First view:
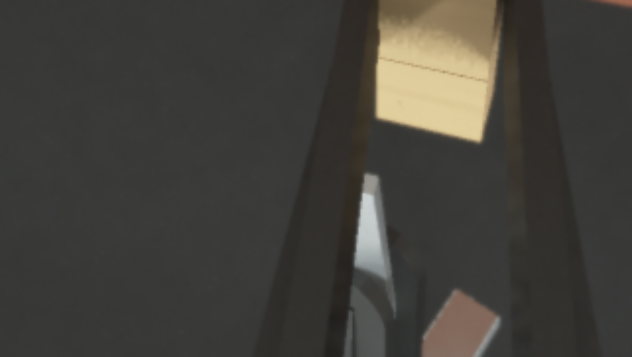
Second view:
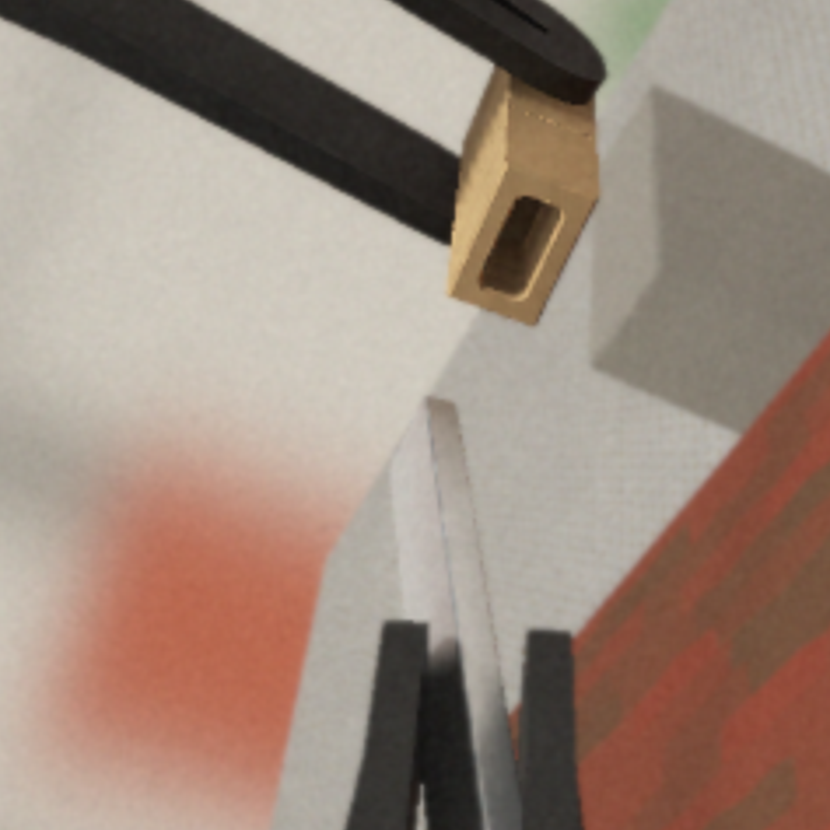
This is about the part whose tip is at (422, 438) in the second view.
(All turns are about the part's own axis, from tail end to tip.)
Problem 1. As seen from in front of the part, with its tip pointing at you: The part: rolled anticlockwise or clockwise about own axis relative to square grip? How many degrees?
20° anticlockwise
